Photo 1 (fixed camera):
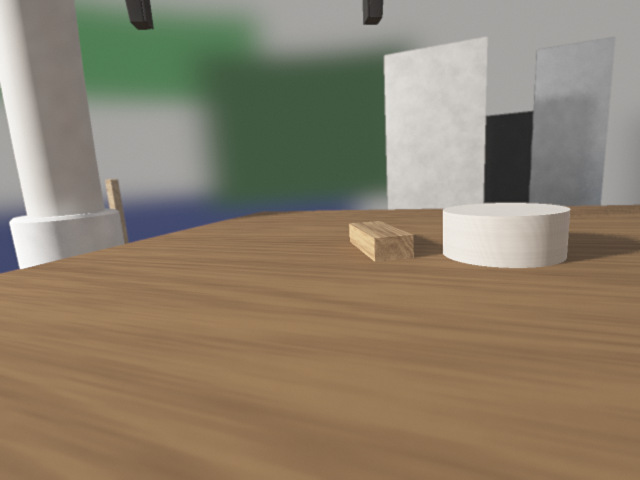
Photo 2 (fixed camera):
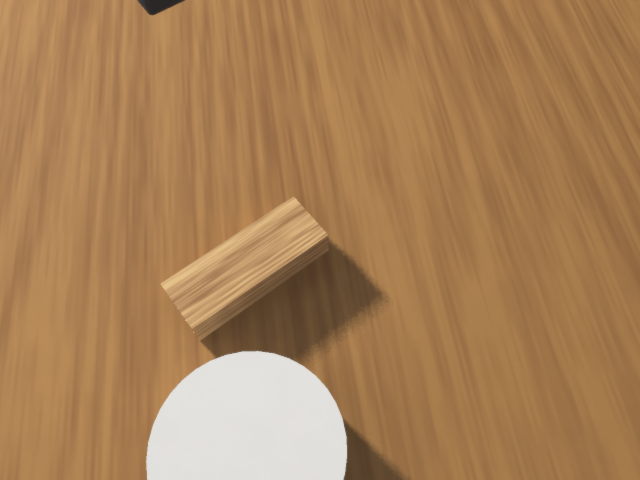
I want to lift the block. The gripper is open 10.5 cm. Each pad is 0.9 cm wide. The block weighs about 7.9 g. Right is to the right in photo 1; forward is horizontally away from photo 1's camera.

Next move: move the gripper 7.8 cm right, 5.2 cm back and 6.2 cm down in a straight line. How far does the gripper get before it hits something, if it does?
All the way
